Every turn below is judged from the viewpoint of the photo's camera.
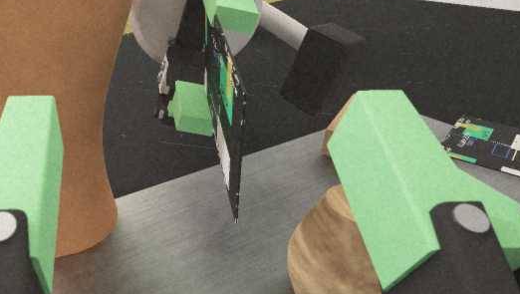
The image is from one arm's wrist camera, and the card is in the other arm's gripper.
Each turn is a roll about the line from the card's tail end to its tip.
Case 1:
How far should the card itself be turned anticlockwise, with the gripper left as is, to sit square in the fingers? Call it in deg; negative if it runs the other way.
-17.0
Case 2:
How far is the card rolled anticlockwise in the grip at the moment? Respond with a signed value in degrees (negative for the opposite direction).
17.0
